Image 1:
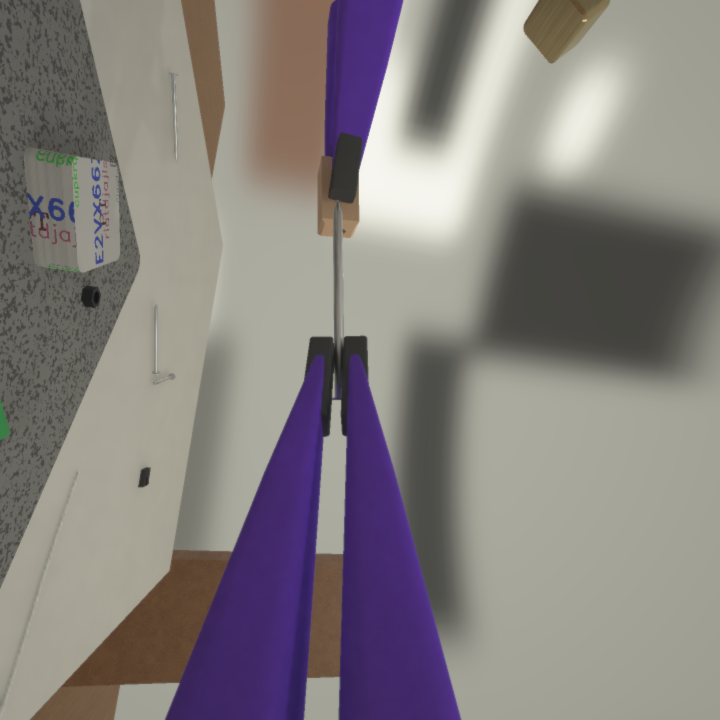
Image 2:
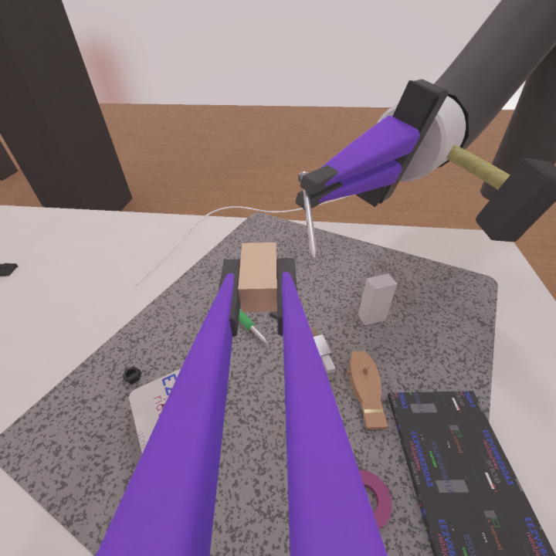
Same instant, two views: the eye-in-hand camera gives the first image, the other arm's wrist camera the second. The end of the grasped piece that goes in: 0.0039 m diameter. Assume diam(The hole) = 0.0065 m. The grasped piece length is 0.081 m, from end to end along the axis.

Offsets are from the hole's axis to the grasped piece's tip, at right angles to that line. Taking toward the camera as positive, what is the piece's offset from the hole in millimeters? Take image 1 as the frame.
30.0 mm
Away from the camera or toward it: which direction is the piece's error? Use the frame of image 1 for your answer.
Toward the camera.
